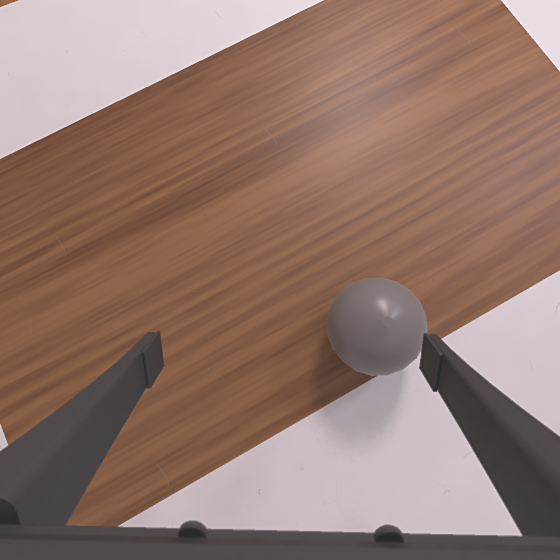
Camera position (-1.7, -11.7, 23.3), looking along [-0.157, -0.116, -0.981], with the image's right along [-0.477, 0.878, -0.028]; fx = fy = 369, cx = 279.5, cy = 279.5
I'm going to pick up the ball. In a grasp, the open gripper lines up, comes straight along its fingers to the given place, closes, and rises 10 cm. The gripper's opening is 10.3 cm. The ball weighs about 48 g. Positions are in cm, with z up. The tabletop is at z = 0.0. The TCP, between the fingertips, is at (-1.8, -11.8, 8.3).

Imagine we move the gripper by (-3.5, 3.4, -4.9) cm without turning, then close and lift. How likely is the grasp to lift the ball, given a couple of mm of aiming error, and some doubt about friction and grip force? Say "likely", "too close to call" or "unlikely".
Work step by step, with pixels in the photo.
Open fingertips: (282, 321) and (476, 323)
Their height above the table: 3.4 cm
Way in: clear.
The fingers overlap it by 2.1 cm from their tips.
Width at the pads: 5.1 cm
Once gripped, the pads press on it about 15° from head-on.
Weight: about 48 g
Center of mass: (375, 325)
The pads can hold that.
Answer: likely

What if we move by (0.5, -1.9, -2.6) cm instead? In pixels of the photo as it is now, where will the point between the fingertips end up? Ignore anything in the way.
(249, 339)

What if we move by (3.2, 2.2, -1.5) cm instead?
(301, 443)

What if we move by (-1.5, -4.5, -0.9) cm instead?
(217, 269)

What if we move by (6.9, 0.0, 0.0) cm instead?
(201, 517)
